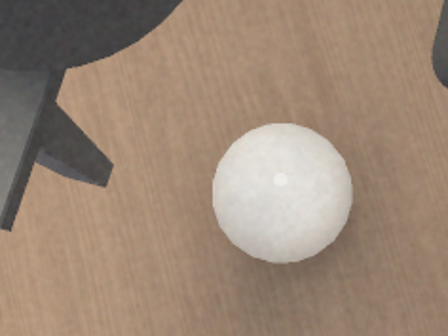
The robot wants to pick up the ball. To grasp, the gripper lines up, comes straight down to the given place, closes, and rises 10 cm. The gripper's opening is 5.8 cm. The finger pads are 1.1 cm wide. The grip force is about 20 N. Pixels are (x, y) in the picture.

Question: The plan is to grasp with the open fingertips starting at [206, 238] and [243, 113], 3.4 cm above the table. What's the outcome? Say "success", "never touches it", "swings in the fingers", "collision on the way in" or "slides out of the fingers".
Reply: slides out of the fingers
